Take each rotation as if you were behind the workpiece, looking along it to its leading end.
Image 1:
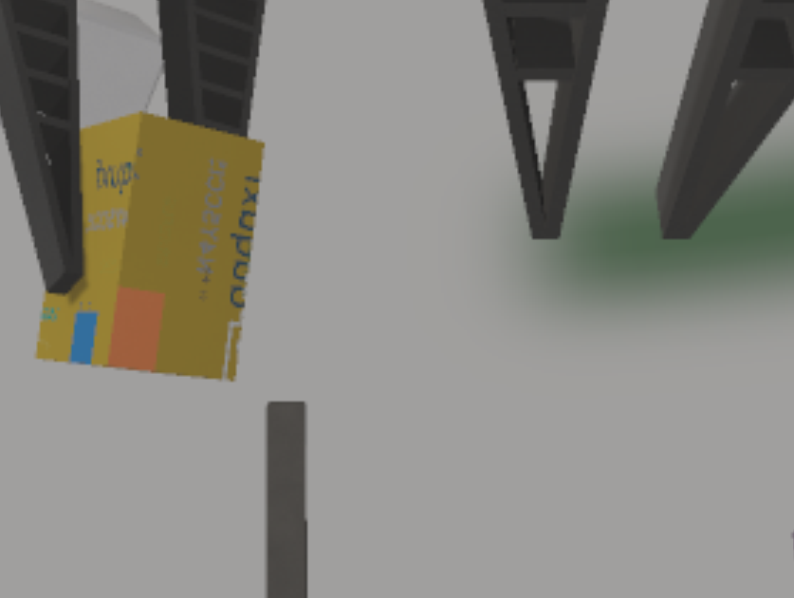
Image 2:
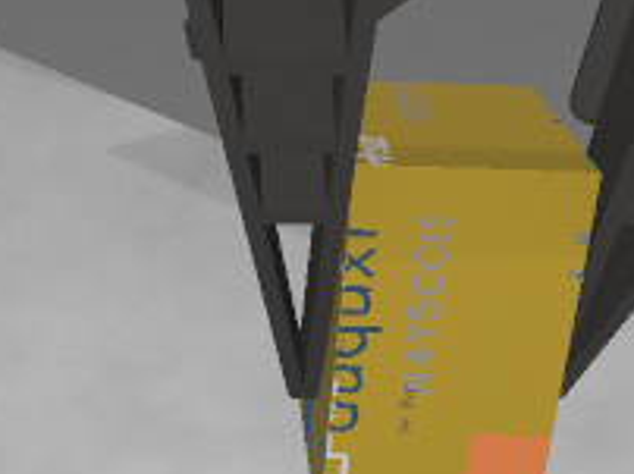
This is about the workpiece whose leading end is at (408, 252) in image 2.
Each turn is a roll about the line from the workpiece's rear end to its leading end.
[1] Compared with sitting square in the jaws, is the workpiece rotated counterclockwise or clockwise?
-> clockwise

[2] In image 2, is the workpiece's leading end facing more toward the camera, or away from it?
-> away
